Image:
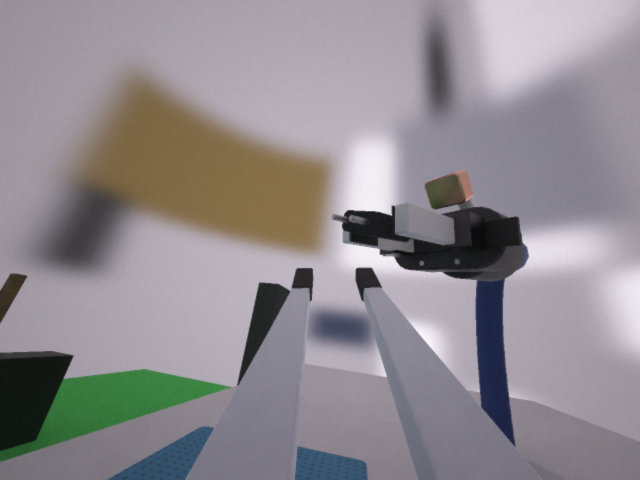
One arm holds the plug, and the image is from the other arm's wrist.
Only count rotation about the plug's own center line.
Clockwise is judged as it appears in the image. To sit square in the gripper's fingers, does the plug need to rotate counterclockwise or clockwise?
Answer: counterclockwise
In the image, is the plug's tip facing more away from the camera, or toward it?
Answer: toward
